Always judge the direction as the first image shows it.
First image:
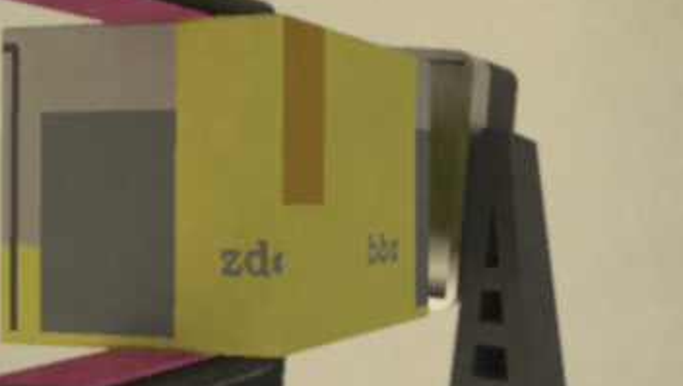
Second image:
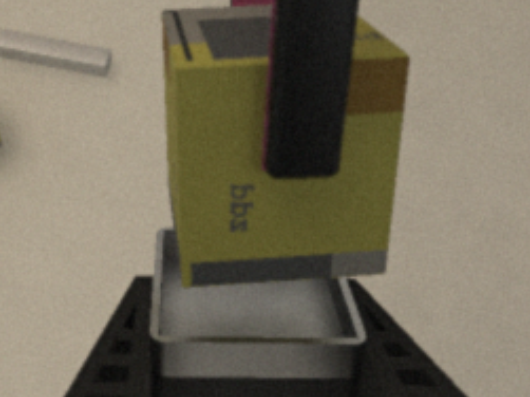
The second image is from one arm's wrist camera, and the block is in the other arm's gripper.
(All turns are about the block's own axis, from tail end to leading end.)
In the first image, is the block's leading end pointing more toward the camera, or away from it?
away
